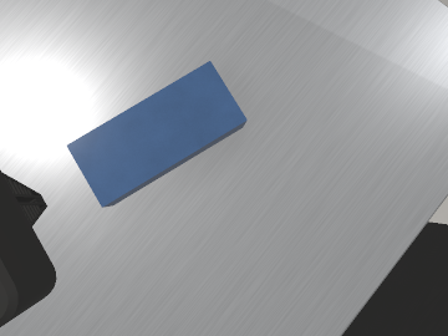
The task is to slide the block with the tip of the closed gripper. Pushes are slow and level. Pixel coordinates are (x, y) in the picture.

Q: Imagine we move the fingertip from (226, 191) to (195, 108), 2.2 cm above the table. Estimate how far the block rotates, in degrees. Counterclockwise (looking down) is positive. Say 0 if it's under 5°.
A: 32
